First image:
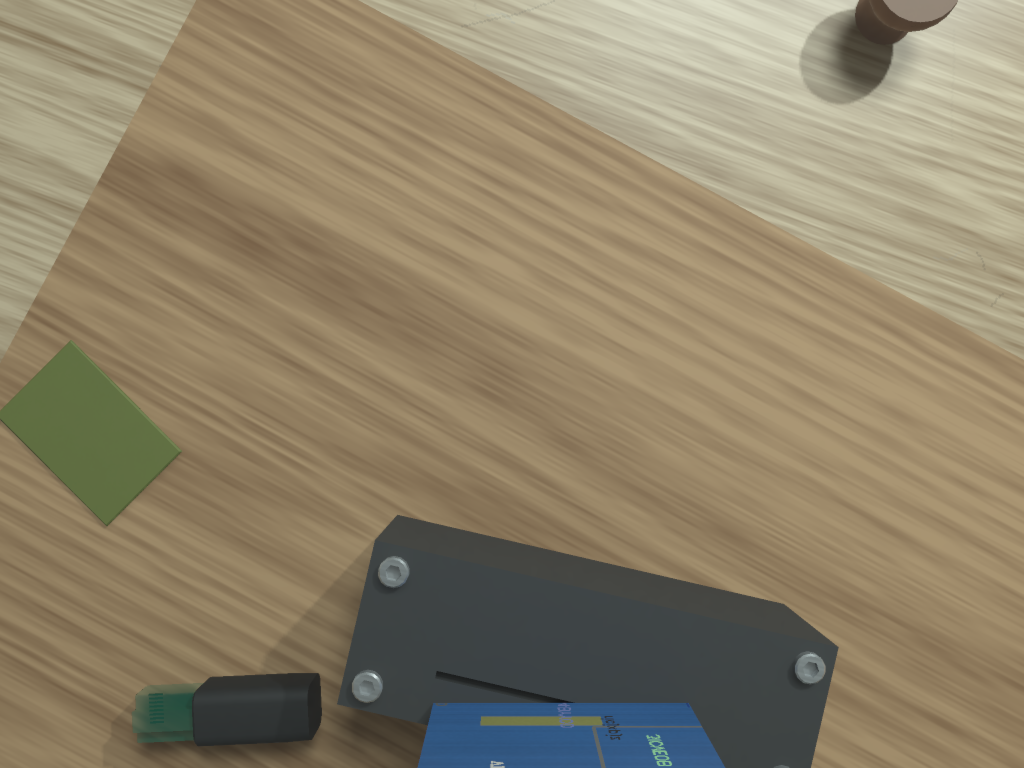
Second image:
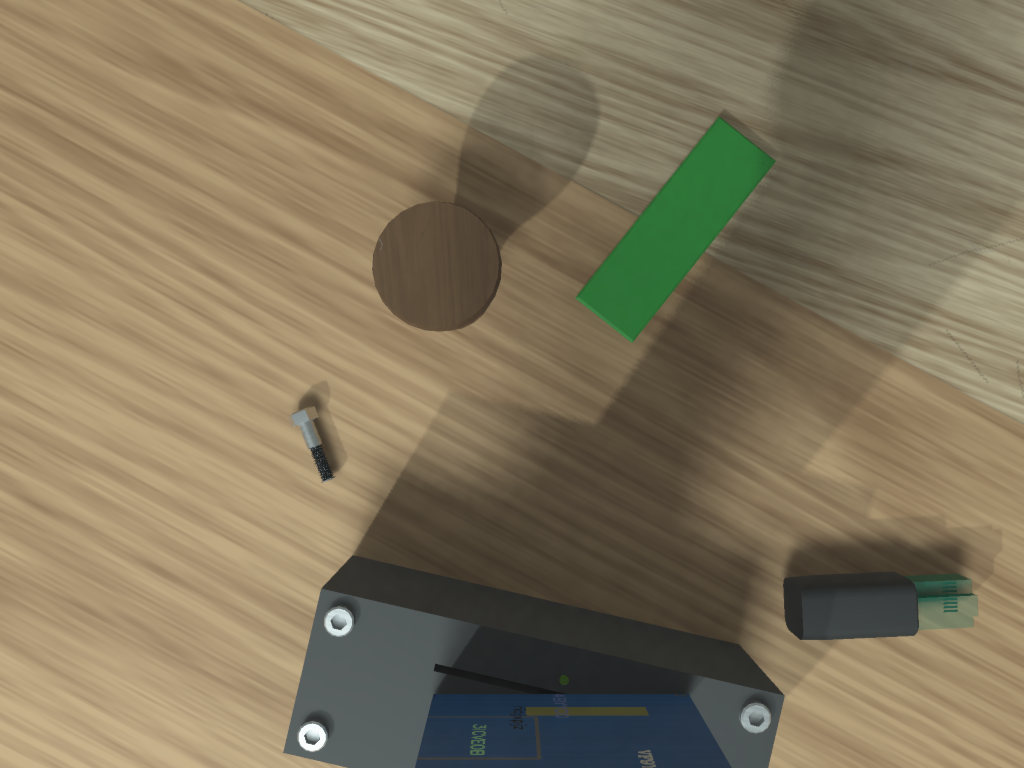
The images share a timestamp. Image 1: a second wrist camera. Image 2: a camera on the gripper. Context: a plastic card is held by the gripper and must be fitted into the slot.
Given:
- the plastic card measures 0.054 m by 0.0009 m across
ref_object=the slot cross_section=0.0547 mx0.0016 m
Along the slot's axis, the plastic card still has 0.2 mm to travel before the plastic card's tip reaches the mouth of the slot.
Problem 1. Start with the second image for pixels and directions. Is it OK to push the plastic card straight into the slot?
No. Turn the plastic card 13 deg clockwise, as seen from its back end. Then guide it straight in.
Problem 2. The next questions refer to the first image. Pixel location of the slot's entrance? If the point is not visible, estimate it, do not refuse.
(561, 703)
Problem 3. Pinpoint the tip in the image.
(560, 704)
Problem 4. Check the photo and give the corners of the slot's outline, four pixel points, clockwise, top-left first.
(439, 671), (685, 728), (683, 735), (438, 679)
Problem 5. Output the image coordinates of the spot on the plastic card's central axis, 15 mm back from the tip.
(565, 734)
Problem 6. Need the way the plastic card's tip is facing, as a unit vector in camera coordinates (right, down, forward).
[0.00, 0.00, 1.00]
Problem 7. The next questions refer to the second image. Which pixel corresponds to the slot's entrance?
(560, 696)
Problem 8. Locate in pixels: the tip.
(560, 695)
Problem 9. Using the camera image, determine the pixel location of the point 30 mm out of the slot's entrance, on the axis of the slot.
(570, 759)
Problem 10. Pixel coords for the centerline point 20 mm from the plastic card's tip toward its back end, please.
(567, 734)
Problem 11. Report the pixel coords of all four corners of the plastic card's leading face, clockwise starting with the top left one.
(439, 693), (681, 693), (681, 697), (439, 697)
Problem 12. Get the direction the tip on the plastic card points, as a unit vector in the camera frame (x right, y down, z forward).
[0.00, 0.00, 1.00]
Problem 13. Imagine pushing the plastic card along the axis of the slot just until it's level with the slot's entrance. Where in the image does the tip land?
(560, 695)
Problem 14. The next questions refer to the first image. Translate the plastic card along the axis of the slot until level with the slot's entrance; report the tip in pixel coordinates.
(560, 704)
